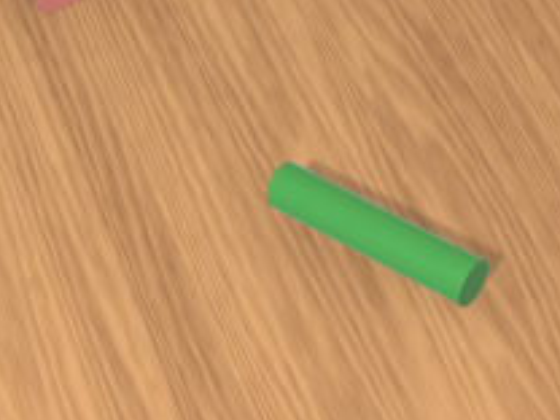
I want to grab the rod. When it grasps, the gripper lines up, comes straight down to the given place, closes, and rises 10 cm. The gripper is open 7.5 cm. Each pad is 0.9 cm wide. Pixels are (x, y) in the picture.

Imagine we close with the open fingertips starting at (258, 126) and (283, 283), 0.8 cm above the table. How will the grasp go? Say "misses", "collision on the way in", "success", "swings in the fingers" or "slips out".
slips out
